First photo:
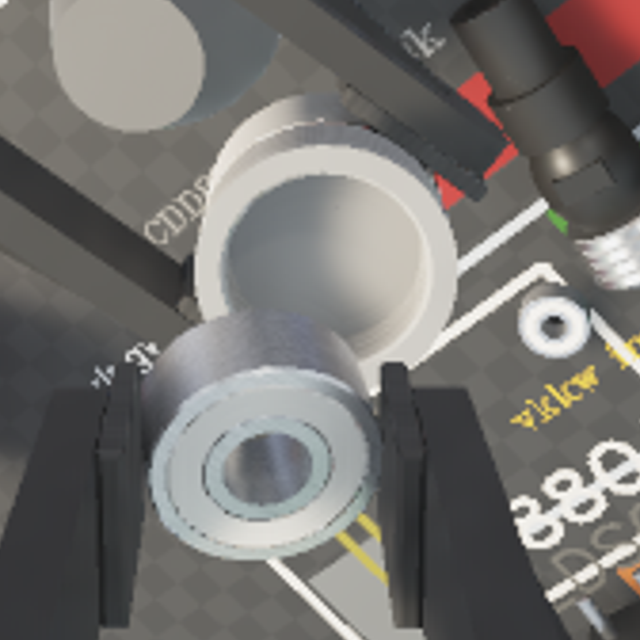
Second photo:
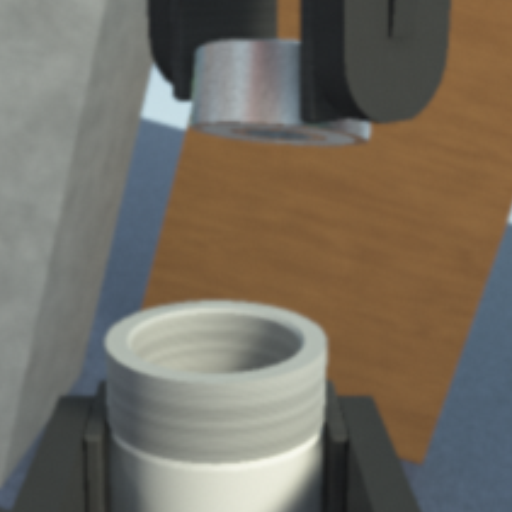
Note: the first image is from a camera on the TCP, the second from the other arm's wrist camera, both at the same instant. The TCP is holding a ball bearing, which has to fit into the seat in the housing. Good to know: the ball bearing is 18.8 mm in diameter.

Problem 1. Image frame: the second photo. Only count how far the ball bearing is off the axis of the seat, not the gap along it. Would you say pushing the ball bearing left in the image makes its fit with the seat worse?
No
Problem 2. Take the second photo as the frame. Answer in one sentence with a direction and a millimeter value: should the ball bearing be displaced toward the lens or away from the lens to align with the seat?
It should be displaced 3 mm away from the lens.
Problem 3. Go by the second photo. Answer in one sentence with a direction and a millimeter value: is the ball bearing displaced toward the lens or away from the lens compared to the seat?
It is displaced 3 mm toward the lens.
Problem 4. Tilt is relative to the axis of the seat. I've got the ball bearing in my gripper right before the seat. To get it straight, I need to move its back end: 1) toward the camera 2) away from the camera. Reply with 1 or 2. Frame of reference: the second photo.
1
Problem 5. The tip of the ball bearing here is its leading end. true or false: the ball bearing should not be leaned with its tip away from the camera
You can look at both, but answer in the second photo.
false
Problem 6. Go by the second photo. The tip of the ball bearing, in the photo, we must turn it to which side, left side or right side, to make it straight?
right
